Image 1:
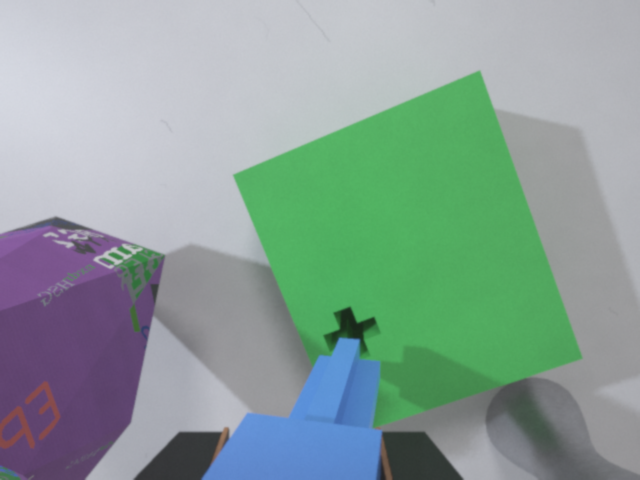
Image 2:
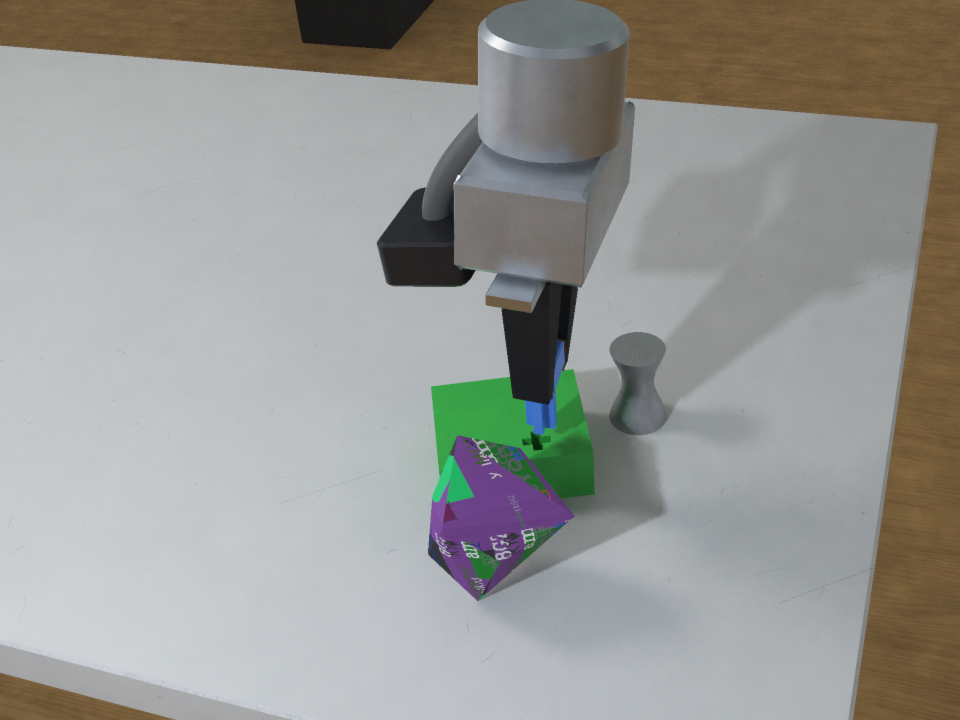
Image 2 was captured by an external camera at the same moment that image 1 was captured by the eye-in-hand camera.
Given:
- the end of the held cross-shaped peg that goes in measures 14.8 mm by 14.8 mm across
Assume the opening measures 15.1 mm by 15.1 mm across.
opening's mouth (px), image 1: (351, 334)
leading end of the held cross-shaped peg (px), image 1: (349, 366)
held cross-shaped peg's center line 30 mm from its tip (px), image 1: (323, 446)
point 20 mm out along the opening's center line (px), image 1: (352, 365)
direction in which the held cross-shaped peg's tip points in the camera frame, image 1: [0.22, -0.16, 0.96]
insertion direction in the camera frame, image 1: [0.07, -0.12, 0.99]
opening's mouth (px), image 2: (536, 440)
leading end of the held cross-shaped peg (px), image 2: (542, 423)
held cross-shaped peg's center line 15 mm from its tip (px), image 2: (540, 405)
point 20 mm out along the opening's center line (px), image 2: (534, 411)
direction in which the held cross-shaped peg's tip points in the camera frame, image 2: [0.07, 0.67, 0.73]
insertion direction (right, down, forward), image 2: [0.08, 0.78, 0.62]
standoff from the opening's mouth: 12.7 mm
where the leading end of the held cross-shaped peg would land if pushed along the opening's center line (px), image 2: (543, 442)
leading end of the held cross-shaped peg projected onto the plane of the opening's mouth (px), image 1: (349, 347)
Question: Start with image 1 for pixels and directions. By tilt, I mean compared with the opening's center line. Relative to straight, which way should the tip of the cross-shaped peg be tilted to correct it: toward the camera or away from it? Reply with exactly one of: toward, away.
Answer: away
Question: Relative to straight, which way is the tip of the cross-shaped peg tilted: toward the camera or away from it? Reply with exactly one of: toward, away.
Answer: toward
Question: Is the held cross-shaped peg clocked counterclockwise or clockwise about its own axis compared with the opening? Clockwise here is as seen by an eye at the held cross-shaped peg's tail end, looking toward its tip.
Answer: clockwise
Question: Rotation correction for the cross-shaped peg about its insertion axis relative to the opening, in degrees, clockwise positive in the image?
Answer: -22
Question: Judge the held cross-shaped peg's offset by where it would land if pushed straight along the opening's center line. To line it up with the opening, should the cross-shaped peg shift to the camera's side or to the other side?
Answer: the camera's side
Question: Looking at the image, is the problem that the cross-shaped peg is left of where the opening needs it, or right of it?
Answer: It's left of it.
